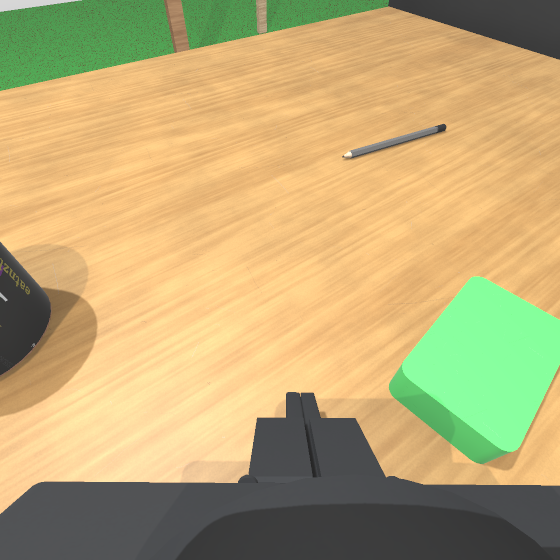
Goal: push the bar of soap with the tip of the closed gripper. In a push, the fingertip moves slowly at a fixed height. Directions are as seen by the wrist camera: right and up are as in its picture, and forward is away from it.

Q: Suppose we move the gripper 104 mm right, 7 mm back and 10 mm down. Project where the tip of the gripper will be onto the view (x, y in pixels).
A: [536, 436]

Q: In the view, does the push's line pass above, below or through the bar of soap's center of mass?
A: Below it

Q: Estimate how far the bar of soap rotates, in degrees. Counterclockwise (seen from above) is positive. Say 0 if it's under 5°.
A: 31

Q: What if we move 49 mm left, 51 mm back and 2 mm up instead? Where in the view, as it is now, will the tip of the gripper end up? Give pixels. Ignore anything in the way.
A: [152, 465]

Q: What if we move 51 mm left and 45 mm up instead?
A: [189, 311]
